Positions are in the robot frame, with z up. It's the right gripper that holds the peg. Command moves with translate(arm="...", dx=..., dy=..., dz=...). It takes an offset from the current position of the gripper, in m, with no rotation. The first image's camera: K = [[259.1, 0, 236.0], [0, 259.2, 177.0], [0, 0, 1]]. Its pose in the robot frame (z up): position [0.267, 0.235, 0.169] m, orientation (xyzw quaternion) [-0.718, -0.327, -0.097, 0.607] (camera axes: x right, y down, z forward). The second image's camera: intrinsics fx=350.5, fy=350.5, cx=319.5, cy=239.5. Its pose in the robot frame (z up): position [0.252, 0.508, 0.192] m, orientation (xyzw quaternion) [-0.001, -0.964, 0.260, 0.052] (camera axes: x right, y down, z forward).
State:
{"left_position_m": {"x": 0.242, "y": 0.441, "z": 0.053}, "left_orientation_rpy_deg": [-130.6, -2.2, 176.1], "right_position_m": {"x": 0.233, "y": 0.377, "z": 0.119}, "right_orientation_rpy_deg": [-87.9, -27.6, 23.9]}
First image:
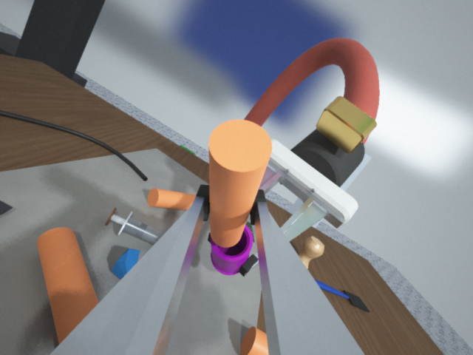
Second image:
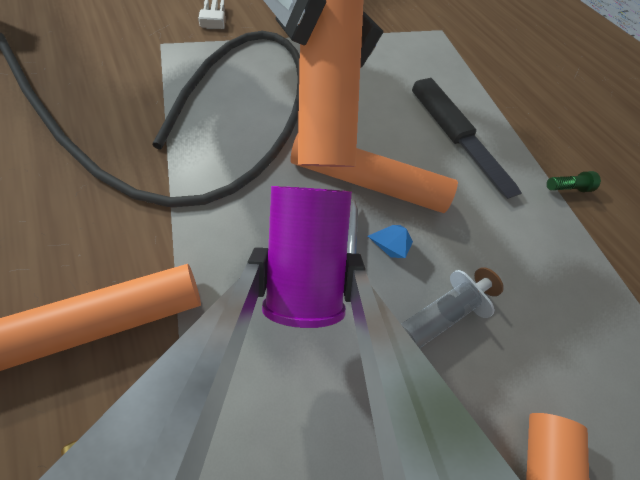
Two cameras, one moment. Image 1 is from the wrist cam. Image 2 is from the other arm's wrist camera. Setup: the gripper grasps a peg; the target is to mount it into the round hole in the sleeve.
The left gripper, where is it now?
{"x": 0.242, "y": 0.441, "z": 0.053}
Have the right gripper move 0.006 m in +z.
translate(arm="right", dx=0.000, dy=0.000, dz=0.006)
